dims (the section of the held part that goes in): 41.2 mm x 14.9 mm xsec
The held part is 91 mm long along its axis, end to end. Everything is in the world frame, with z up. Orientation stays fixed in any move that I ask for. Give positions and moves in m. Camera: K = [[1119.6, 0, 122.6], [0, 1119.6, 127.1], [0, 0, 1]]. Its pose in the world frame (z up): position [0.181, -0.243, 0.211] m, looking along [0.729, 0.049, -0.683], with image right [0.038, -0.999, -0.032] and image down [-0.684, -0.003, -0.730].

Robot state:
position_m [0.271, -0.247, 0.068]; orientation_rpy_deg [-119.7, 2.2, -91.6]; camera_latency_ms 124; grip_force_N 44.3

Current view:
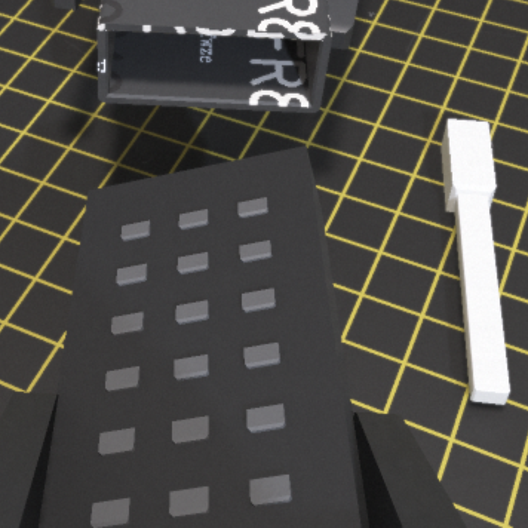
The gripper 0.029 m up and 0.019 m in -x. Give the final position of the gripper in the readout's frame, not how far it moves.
[0.252, -0.247, 0.097]
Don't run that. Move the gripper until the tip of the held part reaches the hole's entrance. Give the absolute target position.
[0.309, -0.249, 0.067]
